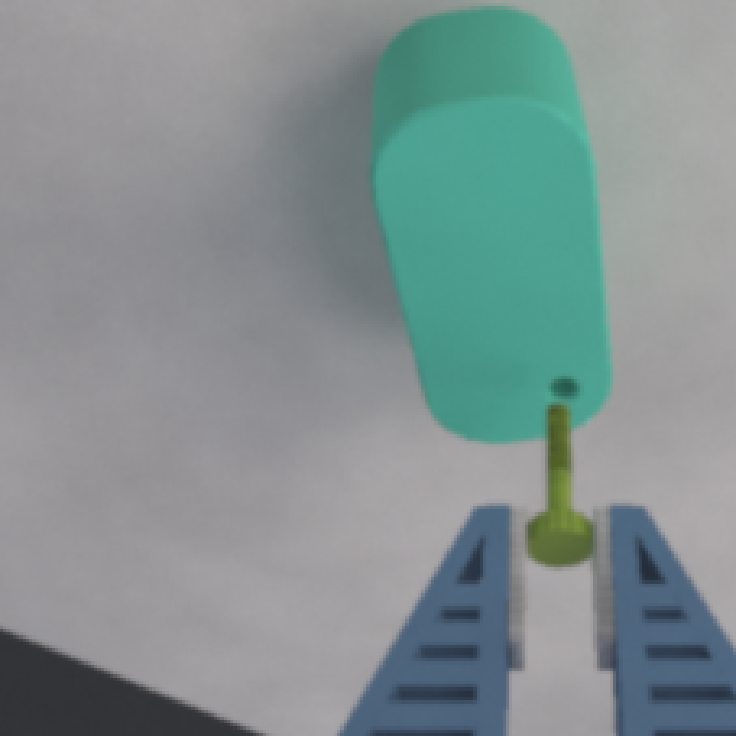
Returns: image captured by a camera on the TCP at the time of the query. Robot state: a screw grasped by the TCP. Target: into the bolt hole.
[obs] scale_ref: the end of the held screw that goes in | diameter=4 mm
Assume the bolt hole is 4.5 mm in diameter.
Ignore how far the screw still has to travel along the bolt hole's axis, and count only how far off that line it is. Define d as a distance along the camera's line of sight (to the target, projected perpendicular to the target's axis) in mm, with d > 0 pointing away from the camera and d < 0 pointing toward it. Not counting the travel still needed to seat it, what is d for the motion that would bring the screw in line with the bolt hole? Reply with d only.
3

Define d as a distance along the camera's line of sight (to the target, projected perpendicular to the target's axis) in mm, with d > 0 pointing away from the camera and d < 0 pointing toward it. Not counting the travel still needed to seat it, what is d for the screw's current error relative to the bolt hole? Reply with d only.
-3

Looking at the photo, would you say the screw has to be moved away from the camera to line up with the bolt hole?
Yes

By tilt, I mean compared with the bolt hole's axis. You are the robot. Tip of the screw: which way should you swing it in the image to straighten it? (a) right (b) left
b

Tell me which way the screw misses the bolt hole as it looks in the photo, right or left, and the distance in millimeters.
Left, 1 millimeter

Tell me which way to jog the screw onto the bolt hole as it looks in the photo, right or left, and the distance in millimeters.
Right, 1 millimeter
